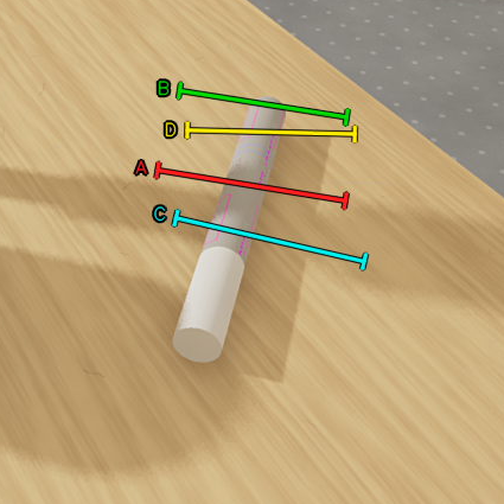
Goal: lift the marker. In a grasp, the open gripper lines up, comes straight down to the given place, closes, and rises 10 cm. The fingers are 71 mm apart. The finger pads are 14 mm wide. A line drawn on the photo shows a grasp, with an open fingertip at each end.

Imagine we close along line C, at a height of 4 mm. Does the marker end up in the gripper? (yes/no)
yes
